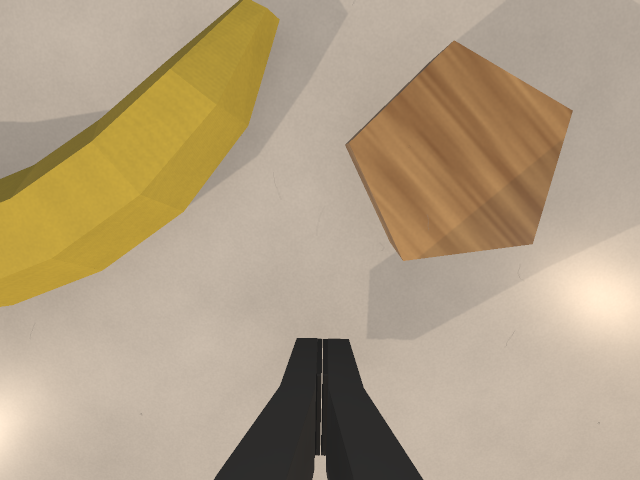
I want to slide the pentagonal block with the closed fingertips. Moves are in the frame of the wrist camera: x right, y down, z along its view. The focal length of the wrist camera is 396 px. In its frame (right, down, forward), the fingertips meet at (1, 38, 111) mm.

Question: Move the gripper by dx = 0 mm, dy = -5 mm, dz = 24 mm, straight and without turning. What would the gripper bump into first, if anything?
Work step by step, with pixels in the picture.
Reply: Path of the gripper's tip: (322, 374) to (322, 335)
Height above the table: 15 mm to -9 mm
After 16 mm, a finger hits the table at (319, 316).
Answer: The table

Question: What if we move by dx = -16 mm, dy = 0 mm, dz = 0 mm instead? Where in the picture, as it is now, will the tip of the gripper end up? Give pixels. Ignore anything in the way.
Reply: (265, 374)

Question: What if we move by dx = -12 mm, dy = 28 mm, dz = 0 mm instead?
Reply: (277, 472)

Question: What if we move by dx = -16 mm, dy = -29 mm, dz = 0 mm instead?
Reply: (264, 271)
